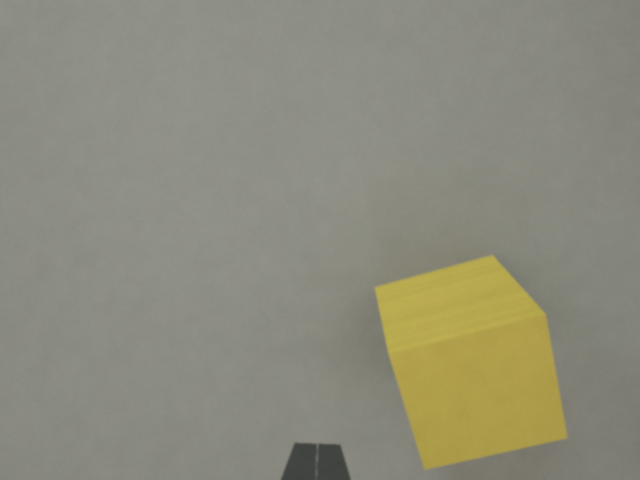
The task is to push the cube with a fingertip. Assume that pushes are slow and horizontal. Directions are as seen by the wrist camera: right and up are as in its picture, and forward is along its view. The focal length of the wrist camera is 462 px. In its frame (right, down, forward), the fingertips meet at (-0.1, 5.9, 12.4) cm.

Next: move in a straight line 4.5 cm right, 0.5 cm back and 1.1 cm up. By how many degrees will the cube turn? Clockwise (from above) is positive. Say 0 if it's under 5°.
-44
